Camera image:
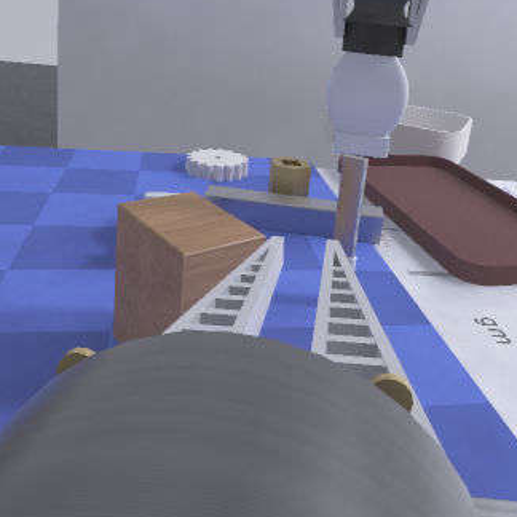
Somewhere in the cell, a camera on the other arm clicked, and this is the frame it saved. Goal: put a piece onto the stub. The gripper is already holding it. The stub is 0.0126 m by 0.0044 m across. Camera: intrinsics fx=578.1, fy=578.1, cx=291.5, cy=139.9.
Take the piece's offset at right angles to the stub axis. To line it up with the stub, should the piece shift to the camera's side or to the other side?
the other side
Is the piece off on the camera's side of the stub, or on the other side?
the camera's side
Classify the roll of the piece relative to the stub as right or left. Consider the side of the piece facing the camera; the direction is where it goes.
right
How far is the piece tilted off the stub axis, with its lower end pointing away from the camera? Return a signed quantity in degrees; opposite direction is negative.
-2.0
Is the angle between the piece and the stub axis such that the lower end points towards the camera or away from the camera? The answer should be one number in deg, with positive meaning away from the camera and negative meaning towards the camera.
-2.0
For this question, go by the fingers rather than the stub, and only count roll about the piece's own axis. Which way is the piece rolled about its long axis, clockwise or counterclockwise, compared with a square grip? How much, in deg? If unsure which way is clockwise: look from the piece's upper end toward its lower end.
counterclockwise, 0.4 degrees
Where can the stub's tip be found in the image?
(356, 157)
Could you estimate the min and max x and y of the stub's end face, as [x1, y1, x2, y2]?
[343, 153, 368, 160]
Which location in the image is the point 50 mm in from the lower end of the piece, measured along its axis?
(374, 33)
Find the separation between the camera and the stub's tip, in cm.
28.8 cm
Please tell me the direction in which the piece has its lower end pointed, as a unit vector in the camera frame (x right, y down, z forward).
[-0.10, 0.97, 0.21]
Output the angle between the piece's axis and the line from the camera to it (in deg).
77.3 degrees
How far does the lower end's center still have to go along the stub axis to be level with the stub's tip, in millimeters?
12.6 mm
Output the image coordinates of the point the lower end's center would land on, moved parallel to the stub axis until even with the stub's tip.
(355, 179)
